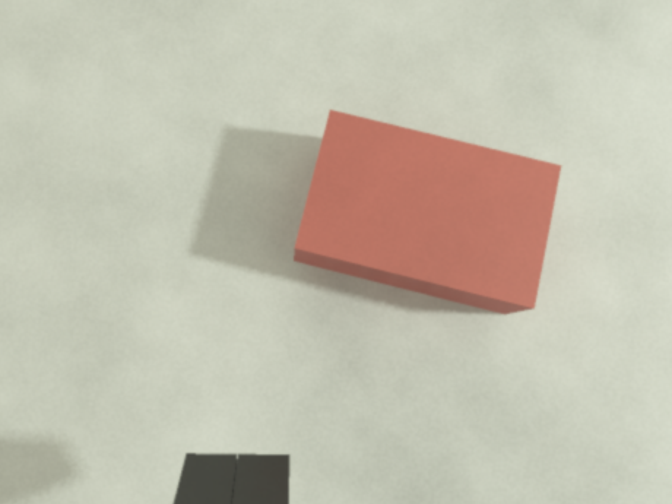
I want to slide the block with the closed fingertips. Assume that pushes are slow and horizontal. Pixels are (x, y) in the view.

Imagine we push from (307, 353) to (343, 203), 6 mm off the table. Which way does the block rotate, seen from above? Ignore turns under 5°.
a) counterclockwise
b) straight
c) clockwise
c
